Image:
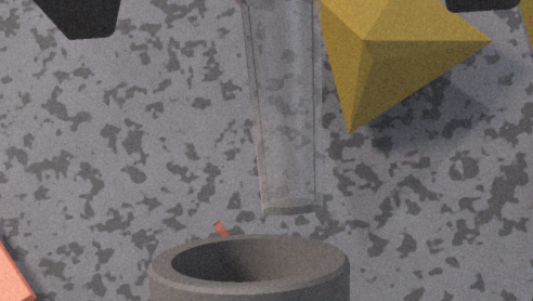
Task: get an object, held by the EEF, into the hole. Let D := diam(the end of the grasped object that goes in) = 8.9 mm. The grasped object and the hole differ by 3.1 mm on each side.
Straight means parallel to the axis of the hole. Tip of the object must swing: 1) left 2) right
1
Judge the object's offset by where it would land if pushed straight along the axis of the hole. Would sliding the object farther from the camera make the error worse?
Yes
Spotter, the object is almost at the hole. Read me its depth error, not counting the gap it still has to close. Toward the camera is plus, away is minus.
-19 mm
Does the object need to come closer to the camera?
Yes.
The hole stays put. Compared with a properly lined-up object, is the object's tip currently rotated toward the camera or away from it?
The tip is rotated 2° toward the camera.
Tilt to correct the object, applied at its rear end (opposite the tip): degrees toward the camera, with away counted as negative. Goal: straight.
2°
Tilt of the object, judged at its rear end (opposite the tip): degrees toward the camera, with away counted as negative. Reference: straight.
-2°
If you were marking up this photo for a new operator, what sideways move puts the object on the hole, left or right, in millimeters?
Left, 5 mm
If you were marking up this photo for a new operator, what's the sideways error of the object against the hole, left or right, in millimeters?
Right, 5 mm
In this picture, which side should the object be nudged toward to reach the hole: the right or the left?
It should be nudged toward the left.
